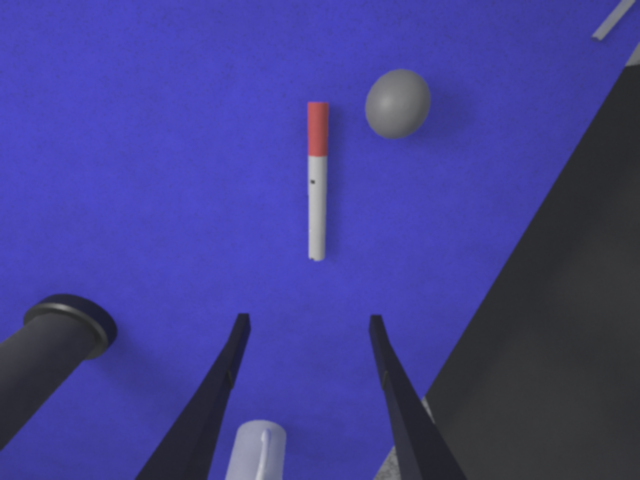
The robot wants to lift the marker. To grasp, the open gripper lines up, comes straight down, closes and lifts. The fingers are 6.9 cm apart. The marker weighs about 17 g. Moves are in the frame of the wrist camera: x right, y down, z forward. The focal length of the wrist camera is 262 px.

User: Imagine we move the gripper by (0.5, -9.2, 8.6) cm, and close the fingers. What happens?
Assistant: It's held firmly, and lifts cleanly.

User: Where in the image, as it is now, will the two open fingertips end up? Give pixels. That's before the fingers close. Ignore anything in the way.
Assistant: (281, 190) and (357, 192)

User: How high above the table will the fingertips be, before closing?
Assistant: 0.8 cm
